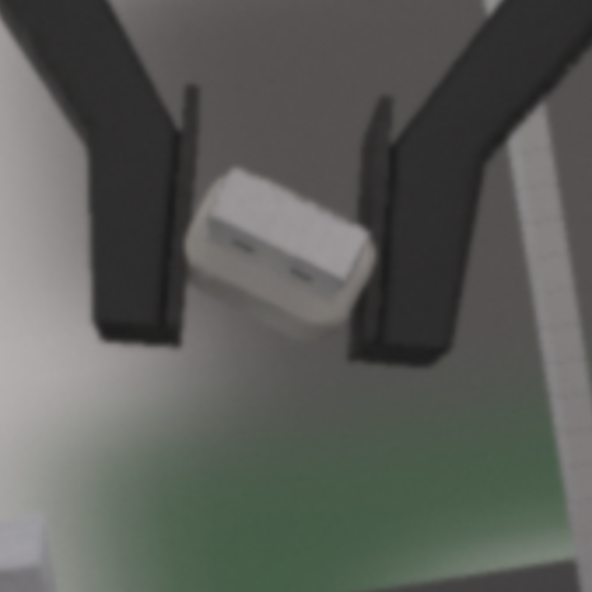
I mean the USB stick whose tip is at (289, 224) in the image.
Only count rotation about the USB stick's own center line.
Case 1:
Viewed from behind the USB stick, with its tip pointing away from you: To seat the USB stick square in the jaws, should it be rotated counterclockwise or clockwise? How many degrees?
Clockwise, 22.5°
